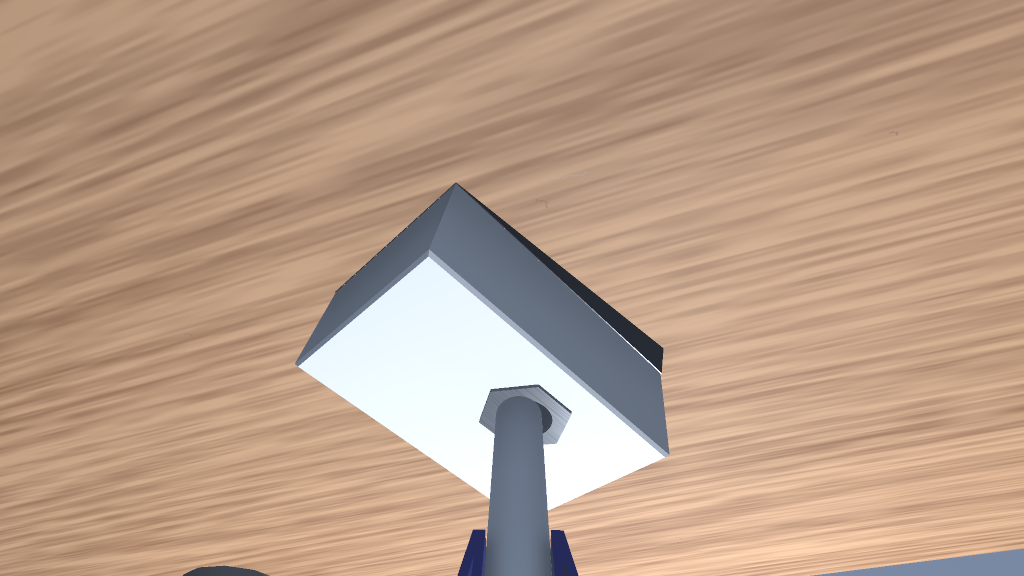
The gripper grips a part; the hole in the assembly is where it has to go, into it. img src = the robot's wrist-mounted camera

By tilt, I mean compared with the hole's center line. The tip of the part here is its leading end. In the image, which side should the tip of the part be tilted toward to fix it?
Right
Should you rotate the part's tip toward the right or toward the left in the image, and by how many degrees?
Toward the right, 4°
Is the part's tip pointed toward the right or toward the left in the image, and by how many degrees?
Toward the left, 4°
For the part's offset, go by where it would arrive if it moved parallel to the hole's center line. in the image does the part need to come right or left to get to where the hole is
right
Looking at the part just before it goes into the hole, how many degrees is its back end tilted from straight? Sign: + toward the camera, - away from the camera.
+19°
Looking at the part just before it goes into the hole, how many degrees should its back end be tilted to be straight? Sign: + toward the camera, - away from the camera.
-19°
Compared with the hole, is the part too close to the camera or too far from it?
Too close
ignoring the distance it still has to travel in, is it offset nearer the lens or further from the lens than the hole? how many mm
nearer the lens, 3.7 mm
